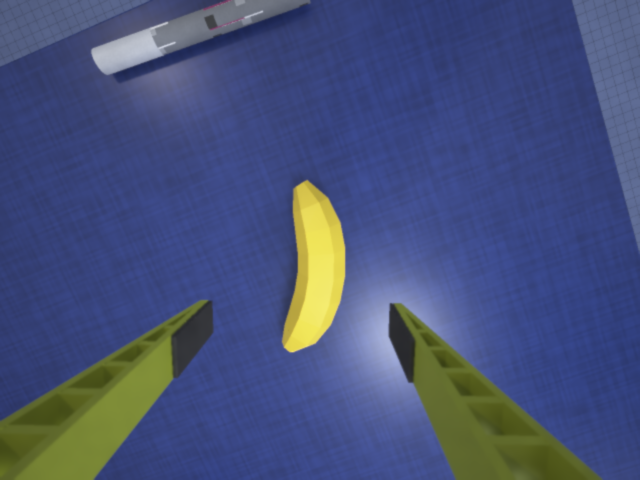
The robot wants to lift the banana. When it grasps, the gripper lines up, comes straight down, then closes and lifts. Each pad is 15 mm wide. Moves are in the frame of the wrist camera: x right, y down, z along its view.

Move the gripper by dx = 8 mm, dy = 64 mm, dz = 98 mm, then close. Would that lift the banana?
No

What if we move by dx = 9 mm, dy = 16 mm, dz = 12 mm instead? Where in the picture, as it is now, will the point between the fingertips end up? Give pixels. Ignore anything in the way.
(321, 345)

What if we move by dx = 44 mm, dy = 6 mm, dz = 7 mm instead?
(399, 327)

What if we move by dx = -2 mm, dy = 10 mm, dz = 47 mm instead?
(301, 317)

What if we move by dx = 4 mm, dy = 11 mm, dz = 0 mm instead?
(311, 344)
